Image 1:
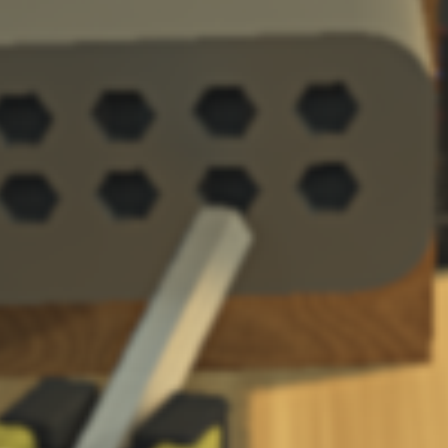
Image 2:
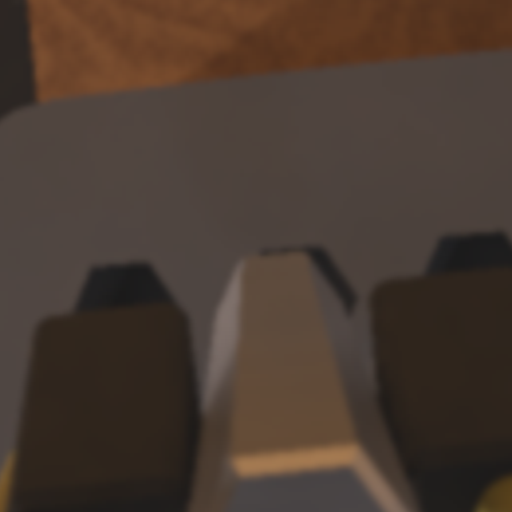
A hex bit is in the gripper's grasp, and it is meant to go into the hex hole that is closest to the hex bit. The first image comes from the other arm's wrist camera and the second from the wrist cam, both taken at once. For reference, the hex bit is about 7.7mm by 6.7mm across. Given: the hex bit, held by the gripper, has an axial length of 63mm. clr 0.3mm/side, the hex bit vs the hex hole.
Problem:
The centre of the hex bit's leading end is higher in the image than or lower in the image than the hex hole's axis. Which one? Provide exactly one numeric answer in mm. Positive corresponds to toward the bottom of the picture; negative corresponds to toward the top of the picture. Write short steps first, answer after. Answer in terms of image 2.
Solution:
Tip at (278,307), hex hole at (297,302)
Gap along the axis ≈ 8.2 mm
Pushed straight in, it lands at (310,294)
Its miss has a component of 7.9 px toward the top of the picture
Scale that way ≈ 15.18 px/mm
Offset = 7.9 / 15.18 = 0.5 mm
Answer: -0.5
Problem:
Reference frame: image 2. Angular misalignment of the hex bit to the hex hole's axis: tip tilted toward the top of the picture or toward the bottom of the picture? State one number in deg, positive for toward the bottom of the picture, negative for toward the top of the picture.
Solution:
-1
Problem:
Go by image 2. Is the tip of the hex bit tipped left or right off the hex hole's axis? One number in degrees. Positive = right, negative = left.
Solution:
-15
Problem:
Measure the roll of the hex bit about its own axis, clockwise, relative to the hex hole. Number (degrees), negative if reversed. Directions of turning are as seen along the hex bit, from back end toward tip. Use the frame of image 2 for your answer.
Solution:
0
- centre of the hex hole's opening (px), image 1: (227,191)
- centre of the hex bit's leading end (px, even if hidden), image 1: (220,231)
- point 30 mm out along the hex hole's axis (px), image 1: (231,333)
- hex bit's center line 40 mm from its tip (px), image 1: (127,417)
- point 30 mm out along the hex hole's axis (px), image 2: (156,360)
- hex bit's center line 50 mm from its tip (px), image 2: (296,475)
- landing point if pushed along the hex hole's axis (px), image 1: (219,194)
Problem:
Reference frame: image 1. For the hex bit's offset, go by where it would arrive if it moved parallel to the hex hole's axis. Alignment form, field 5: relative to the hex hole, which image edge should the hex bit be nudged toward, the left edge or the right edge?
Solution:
Right edge
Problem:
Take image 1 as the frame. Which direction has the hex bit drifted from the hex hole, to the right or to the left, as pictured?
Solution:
It has drifted to the left.
